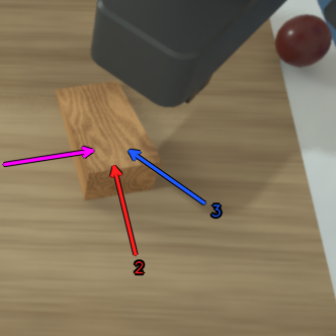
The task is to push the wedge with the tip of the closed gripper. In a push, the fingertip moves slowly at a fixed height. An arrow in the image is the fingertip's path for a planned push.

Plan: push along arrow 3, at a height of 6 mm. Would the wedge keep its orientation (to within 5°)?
Yes
